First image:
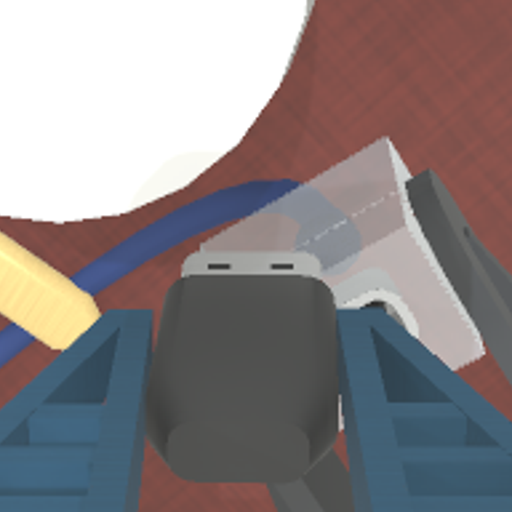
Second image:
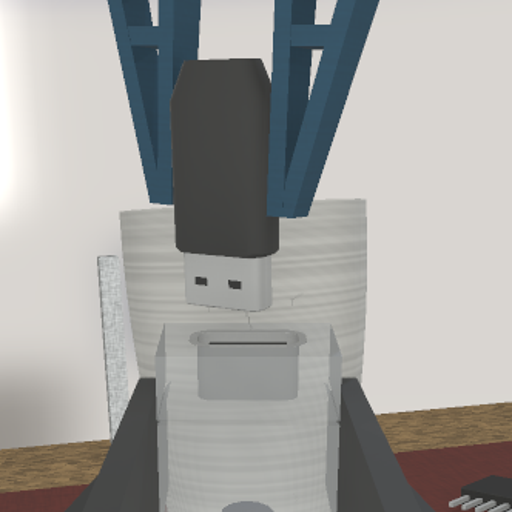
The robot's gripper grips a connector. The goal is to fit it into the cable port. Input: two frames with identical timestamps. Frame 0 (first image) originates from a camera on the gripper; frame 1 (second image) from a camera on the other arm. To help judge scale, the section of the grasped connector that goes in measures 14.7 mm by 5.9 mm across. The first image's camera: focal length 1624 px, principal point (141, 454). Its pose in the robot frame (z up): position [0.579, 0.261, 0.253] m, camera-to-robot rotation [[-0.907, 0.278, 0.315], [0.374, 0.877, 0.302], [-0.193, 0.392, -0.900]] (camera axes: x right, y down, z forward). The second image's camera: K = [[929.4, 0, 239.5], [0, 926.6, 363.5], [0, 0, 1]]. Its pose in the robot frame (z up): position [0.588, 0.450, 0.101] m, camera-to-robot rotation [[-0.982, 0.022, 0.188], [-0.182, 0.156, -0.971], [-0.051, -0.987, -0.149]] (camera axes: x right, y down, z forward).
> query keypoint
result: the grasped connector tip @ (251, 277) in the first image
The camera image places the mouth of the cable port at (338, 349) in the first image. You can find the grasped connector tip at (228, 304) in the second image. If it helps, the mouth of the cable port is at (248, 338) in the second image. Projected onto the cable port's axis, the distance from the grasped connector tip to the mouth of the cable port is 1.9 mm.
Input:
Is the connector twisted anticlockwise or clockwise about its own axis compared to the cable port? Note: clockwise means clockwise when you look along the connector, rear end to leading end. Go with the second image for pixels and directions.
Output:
clockwise
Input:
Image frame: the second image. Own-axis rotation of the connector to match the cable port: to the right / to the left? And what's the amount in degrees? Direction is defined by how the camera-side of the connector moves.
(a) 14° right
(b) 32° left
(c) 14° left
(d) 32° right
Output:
d
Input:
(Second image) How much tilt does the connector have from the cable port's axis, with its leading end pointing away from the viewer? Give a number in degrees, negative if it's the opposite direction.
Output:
-1
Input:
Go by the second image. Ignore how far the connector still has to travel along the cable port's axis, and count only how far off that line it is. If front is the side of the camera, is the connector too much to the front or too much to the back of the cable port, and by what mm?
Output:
Too much to the back, 13.1 mm.
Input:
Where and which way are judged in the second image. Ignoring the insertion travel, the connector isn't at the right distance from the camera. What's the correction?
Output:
Bring it closer to the camera.
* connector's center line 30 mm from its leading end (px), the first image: (241, 408)
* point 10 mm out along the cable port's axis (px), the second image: (248, 273)
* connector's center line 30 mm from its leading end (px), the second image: (223, 115)
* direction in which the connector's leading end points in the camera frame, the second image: [0.02, 0.96, 0.29]
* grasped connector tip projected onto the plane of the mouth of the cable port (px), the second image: (228, 315)
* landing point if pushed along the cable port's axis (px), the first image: (251, 270)
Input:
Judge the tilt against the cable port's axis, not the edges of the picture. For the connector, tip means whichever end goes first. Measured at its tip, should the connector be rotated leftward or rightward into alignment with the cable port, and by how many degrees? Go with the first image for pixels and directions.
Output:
Leftward, 2°
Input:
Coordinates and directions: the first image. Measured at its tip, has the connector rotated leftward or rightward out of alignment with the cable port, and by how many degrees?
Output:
Rightward, 2°
